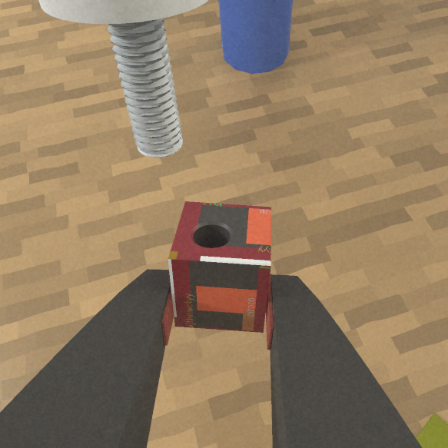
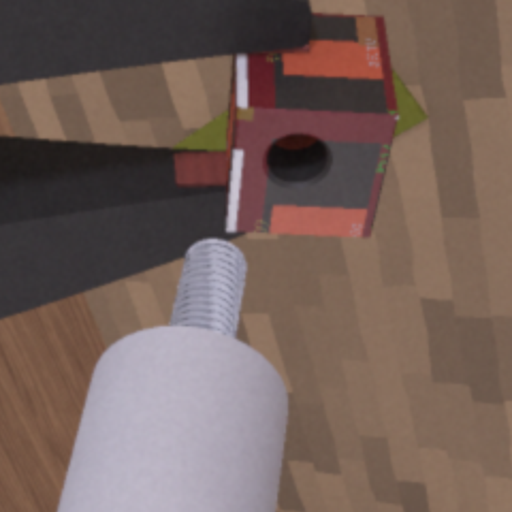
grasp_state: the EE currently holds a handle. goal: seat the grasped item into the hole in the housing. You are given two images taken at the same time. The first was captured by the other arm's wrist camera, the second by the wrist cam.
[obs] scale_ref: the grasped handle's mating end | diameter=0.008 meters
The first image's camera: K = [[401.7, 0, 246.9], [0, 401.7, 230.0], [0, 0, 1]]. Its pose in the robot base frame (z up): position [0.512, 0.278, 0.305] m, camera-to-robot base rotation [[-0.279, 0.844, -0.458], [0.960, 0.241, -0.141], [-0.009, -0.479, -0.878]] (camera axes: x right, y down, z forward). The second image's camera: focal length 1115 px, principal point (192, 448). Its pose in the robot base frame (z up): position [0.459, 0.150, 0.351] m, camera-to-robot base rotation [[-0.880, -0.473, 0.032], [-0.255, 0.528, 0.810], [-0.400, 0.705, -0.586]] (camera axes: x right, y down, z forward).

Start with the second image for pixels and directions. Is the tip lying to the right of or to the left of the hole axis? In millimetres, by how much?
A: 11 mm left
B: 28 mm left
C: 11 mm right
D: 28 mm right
A
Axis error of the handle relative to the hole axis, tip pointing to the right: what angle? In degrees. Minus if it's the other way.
7
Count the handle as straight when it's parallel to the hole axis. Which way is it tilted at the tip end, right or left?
right
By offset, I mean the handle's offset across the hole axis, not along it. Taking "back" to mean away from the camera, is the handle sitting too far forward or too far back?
too far forward
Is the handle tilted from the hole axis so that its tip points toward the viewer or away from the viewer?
Away
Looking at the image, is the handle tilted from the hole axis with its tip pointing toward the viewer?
No
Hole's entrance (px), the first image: (211, 234)
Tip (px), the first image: (160, 145)
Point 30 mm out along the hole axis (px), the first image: (210, 114)
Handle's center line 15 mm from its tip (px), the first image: (142, 58)
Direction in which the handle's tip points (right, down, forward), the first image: [0.02, 0.70, 0.72]
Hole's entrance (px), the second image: (297, 161)
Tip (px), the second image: (215, 262)
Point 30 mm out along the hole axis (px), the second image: (306, 311)
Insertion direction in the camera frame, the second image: [0.02, -0.80, 0.60]
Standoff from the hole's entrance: 29 mm
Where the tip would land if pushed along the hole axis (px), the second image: (216, 116)
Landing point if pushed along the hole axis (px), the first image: (172, 267)
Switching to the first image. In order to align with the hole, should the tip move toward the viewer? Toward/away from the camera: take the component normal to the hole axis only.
No
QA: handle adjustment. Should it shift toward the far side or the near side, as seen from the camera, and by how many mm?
Far side, 11 mm
